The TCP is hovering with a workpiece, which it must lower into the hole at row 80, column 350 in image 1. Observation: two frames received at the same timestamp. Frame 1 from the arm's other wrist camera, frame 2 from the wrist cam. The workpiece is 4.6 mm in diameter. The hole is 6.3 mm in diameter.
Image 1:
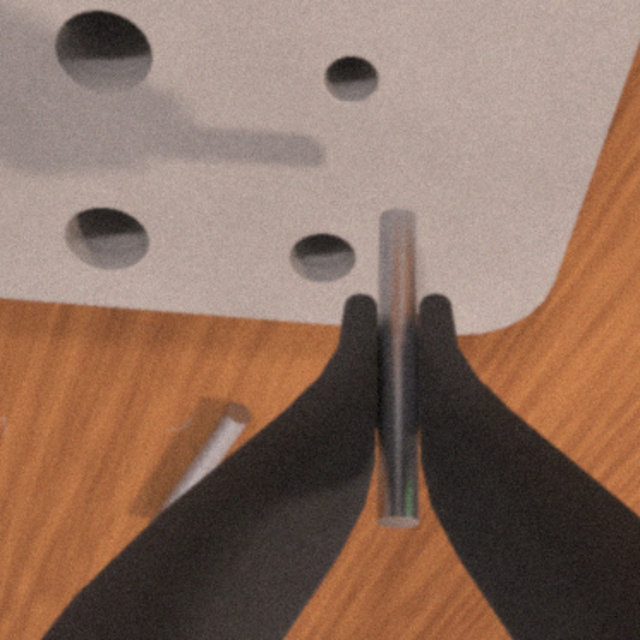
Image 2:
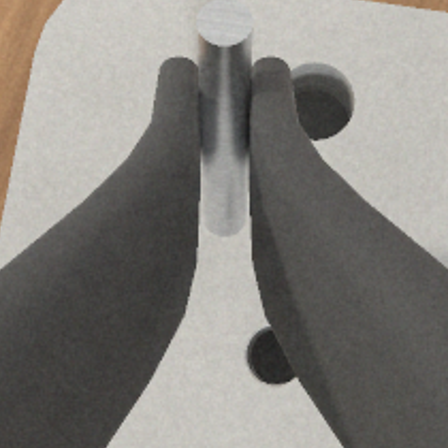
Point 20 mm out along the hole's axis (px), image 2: [273, 352]
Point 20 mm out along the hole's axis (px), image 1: [354, 187]
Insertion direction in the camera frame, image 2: [0.05, 0.21, 0.98]
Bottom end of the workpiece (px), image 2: [224, 216]
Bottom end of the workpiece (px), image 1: [398, 218]
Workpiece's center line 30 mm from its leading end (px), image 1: [398, 455]
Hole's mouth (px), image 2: [275, 355]
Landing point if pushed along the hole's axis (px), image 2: [228, 224]
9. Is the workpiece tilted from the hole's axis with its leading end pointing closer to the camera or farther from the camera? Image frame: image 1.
Closer
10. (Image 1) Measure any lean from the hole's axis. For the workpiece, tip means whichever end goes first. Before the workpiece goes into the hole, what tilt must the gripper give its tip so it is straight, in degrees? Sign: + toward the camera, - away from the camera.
-19°
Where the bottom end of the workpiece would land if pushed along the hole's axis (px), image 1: [394, 174]
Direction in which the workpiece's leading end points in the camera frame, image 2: [0.00, 0.51, 0.86]
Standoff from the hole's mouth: 9 mm
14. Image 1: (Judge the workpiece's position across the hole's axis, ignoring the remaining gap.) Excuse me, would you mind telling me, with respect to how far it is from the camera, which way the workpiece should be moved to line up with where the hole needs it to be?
Nearer the camera
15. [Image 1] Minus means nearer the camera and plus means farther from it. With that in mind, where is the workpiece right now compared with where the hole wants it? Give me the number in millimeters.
+14 mm
